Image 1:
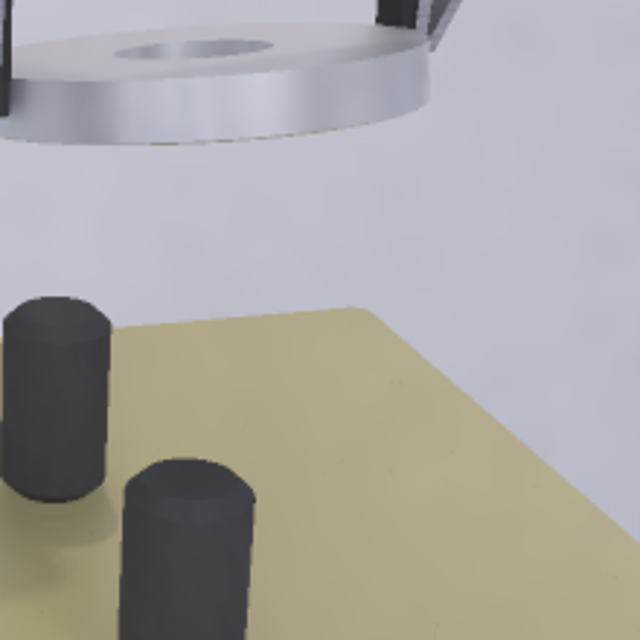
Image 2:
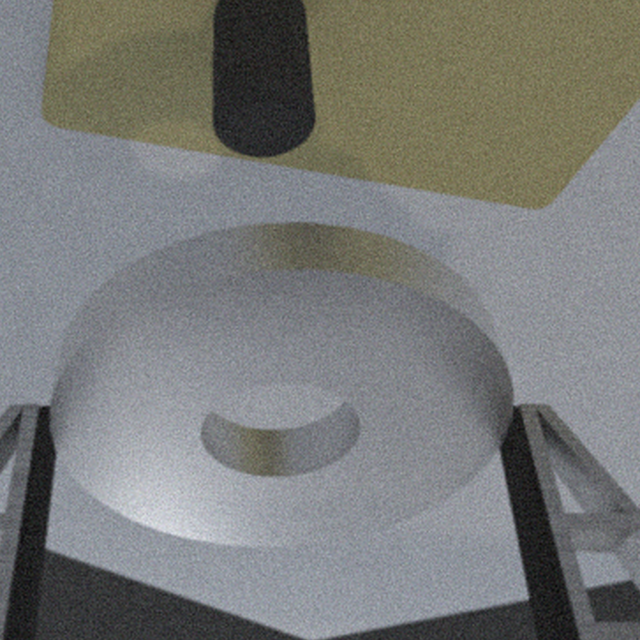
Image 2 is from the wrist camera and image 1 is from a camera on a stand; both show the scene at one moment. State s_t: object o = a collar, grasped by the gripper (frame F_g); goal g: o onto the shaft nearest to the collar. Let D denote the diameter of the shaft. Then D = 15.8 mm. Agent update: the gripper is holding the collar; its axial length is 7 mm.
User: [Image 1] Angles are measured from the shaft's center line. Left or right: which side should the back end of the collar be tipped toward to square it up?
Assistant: Right

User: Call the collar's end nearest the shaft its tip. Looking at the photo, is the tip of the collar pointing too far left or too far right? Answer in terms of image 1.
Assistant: It's pointing too far right.

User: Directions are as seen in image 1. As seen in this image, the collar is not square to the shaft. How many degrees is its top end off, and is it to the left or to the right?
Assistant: 4.7 degrees, to the left

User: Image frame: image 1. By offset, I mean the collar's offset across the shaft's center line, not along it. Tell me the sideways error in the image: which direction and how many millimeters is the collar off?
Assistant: Left, 2 mm

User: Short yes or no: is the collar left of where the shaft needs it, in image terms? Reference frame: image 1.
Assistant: Yes

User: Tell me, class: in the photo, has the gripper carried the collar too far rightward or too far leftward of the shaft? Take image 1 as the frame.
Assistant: It has carried it too far leftward.

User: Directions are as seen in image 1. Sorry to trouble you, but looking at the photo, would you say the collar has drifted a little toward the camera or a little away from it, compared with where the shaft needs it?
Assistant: away

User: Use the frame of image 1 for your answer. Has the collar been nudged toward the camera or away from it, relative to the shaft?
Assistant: Away from it

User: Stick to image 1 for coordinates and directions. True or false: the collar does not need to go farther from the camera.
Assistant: True

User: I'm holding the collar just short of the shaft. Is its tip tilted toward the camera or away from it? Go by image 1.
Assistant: Toward the camera.

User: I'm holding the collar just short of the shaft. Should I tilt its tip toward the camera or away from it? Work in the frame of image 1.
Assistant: Away from the camera.

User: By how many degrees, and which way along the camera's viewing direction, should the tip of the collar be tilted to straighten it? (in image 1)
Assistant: 8.2° away from the camera
